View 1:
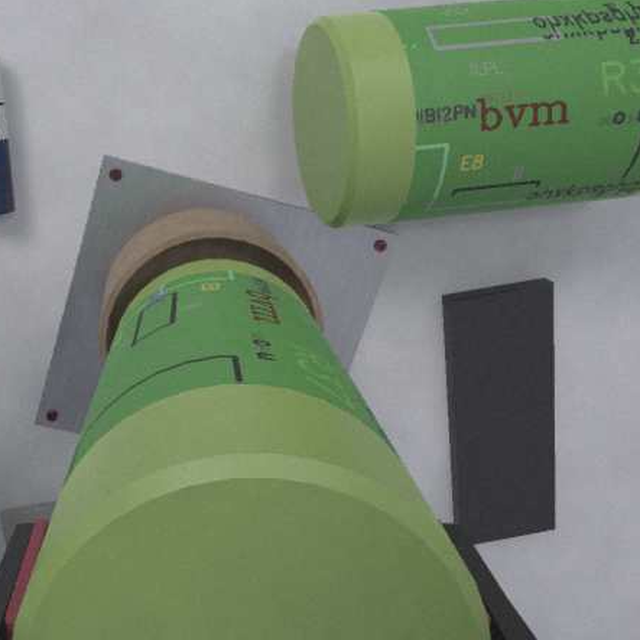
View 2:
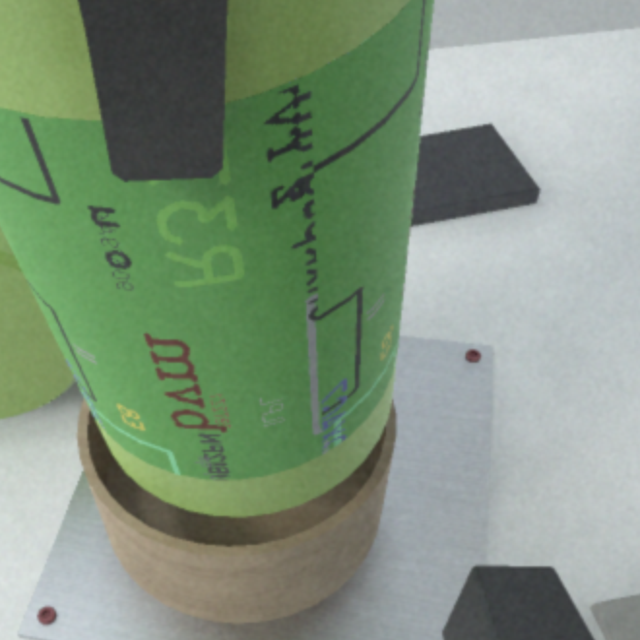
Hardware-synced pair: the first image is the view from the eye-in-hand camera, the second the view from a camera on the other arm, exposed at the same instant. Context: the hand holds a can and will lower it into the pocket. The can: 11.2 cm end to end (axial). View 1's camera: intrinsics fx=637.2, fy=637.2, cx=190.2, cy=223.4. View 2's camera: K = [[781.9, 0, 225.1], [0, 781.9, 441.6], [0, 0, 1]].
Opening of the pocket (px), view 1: (212, 340)
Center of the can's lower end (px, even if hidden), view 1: (216, 358)
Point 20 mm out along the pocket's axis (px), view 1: (221, 369)
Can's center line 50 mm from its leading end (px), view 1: (225, 442)
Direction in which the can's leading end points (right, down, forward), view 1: [0.00, -0.16, 0.99]
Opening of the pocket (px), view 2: (235, 414)
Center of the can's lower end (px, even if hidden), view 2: (244, 389)
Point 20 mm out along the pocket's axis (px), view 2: (229, 352)
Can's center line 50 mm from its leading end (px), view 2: (211, 208)
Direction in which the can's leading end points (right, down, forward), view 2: [0.12, 0.51, 0.85]
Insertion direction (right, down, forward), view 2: [0.06, 0.59, 0.80]
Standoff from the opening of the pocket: 8.3 mm
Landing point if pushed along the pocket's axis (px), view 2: (245, 413)
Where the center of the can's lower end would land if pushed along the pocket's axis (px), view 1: (213, 347)

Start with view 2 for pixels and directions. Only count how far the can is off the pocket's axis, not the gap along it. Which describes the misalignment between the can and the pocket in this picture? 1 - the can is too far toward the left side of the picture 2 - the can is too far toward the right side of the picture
2

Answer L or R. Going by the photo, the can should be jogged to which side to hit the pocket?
L

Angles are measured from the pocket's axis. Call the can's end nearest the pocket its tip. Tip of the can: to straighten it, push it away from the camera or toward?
Toward

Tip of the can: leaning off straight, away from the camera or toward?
Away

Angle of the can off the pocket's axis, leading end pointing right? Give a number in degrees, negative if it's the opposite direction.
3.8

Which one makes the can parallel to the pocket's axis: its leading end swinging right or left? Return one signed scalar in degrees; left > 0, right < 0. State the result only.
3.8
